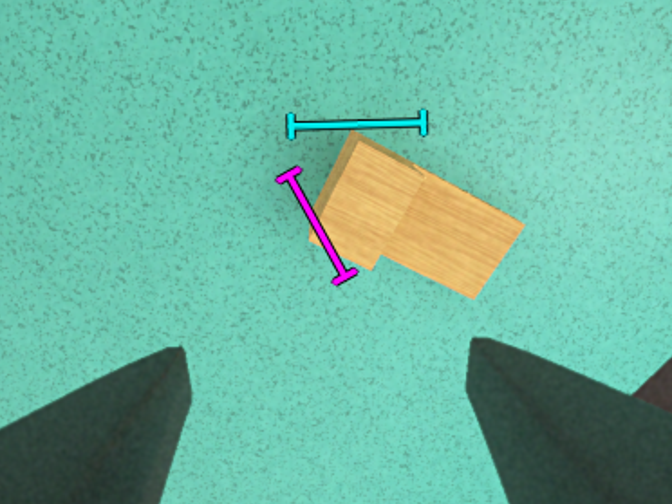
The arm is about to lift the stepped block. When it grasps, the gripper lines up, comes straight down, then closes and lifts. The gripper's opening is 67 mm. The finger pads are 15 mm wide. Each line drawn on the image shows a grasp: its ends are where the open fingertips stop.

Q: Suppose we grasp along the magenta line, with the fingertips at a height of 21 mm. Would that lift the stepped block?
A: No.
